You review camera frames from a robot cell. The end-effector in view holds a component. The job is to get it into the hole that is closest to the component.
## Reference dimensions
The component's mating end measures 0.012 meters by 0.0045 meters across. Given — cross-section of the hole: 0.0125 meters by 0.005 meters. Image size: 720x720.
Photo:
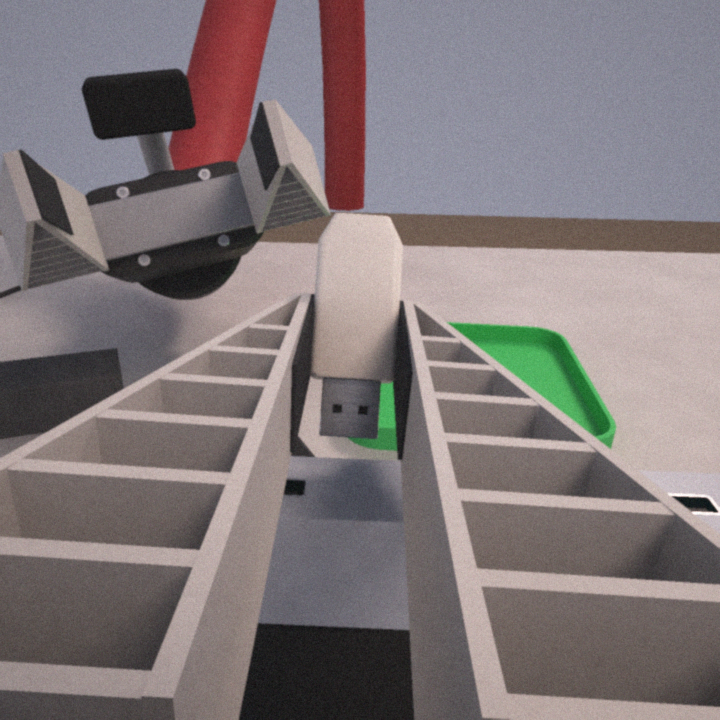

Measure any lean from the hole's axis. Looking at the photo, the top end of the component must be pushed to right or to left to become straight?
left

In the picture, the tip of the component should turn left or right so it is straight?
right

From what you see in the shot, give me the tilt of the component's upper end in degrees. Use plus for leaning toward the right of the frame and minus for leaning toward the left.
5°

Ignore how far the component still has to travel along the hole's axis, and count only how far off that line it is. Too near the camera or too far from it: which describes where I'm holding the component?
Too far from it.

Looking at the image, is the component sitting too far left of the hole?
No

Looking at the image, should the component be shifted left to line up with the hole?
Yes

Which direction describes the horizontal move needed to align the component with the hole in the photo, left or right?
Left

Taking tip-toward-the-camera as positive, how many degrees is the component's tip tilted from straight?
32 degrees

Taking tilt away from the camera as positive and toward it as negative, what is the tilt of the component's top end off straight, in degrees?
+32°
